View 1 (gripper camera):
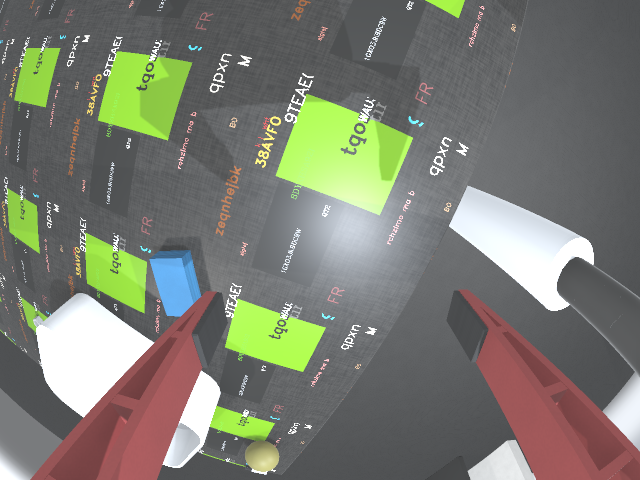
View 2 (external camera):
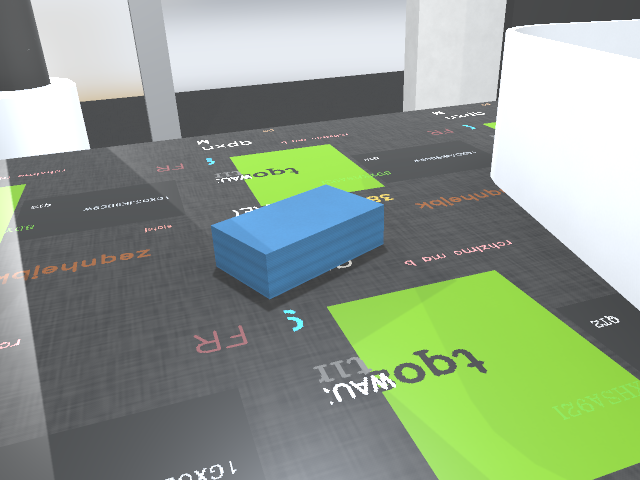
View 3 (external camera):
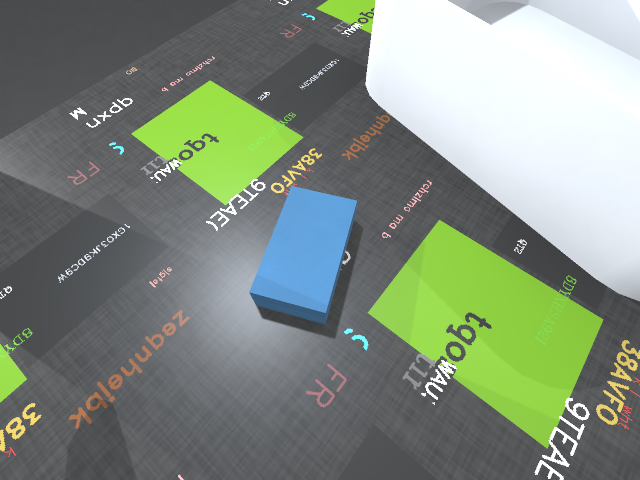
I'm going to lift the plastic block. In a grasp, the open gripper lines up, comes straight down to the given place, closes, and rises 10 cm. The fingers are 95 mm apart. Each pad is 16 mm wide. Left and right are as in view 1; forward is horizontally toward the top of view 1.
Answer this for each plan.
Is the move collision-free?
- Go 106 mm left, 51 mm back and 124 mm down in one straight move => No.
